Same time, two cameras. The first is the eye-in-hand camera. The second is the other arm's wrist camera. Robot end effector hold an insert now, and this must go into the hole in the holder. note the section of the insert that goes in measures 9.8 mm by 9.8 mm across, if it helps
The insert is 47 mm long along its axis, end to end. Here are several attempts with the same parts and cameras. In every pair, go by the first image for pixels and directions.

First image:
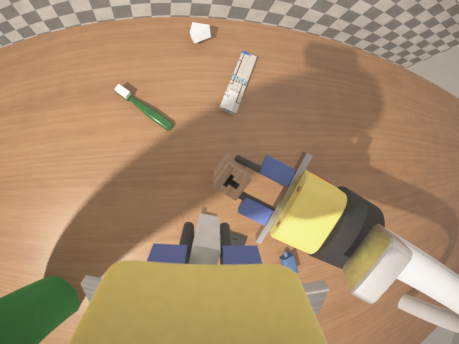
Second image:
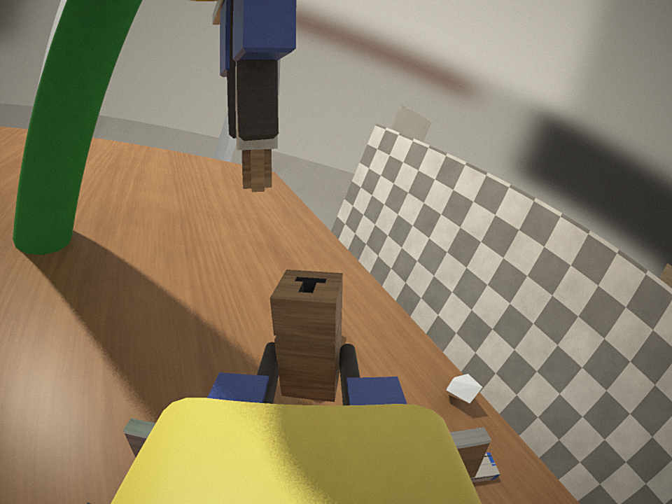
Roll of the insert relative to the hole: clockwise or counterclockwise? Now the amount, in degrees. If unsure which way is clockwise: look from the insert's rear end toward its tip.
counterclockwise, 22°

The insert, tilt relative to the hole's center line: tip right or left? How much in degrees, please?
right, 1°

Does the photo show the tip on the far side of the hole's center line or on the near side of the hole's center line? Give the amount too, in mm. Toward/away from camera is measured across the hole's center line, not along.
far side, 9.8 mm

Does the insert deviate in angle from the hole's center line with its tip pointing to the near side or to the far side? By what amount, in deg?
far side, 2°

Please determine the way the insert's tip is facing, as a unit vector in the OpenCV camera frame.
[-0.04, -0.25, 0.97]

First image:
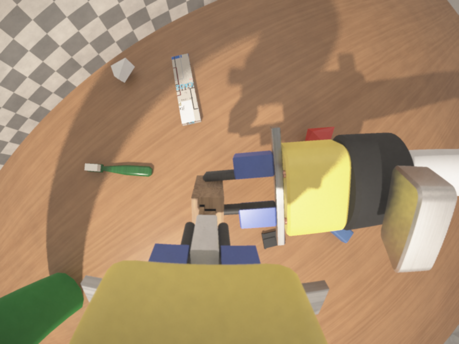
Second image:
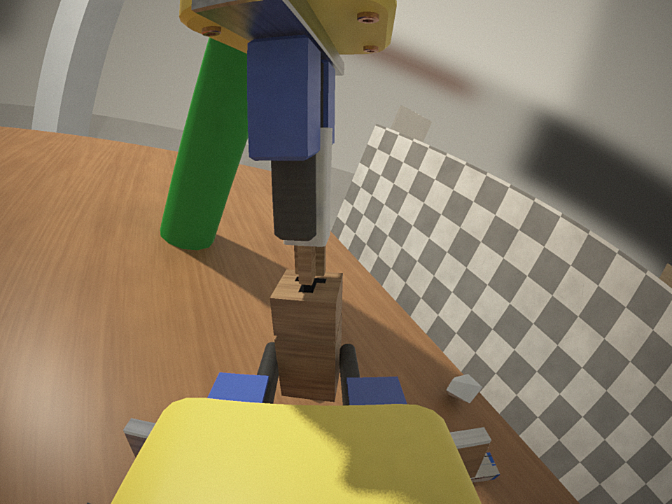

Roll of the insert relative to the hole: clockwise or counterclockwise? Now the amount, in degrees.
0°

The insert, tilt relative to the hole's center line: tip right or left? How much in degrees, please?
0°

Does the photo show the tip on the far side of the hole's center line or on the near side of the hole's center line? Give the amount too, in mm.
0.0 mm

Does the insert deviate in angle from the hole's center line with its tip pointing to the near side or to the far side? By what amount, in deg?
0°

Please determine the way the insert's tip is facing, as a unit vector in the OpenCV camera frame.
[-0.06, -0.29, 0.95]
